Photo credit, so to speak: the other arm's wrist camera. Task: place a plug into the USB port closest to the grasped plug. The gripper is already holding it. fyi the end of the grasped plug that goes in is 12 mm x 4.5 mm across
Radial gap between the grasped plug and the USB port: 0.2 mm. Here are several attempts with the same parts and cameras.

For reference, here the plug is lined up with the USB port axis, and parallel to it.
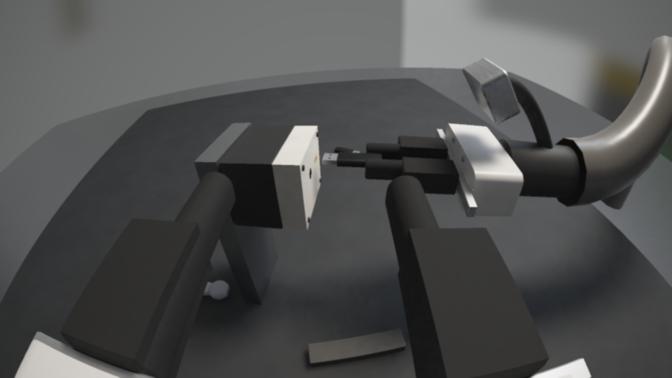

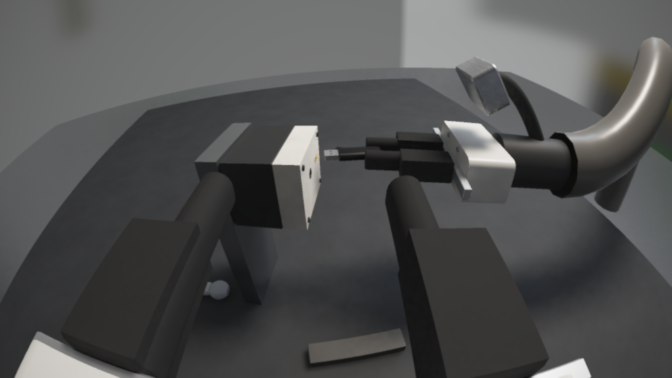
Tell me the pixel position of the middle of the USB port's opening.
(315, 158)

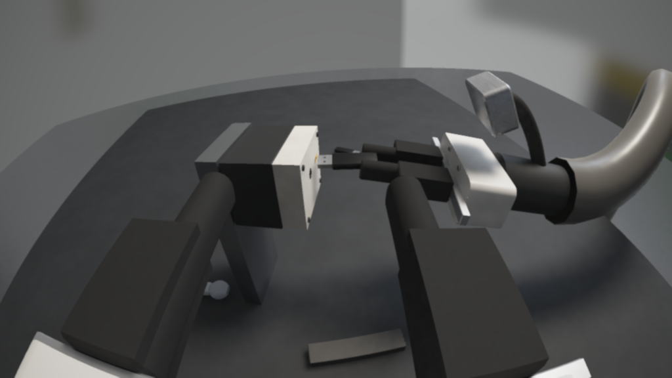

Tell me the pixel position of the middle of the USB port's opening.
(315, 158)
